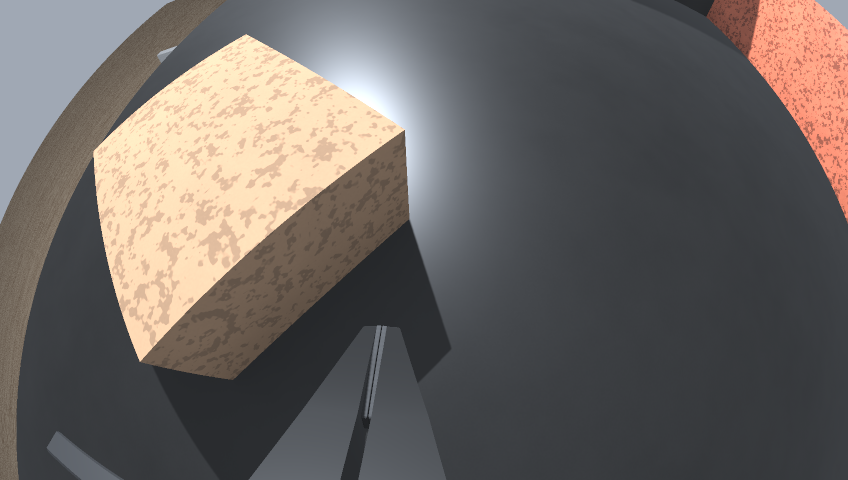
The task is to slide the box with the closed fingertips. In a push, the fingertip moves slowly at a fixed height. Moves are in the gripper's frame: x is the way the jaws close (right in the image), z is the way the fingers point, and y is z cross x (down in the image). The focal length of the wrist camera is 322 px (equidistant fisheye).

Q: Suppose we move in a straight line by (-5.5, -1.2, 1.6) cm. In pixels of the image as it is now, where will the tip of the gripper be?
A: (220, 253)

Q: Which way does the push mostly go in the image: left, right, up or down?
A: left

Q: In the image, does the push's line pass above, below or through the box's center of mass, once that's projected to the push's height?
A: Below it

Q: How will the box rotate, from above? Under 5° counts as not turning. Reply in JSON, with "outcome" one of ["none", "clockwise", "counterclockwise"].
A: {"outcome": "clockwise"}

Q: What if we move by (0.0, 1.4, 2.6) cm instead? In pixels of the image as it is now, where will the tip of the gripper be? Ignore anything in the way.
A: (393, 307)

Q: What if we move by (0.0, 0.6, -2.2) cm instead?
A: (374, 417)

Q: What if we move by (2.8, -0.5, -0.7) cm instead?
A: (498, 340)

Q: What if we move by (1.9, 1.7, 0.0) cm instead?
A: (451, 374)

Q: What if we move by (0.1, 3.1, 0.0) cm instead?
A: (392, 398)

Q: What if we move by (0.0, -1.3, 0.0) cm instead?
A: (379, 293)

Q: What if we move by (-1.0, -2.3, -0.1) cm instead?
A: (329, 256)
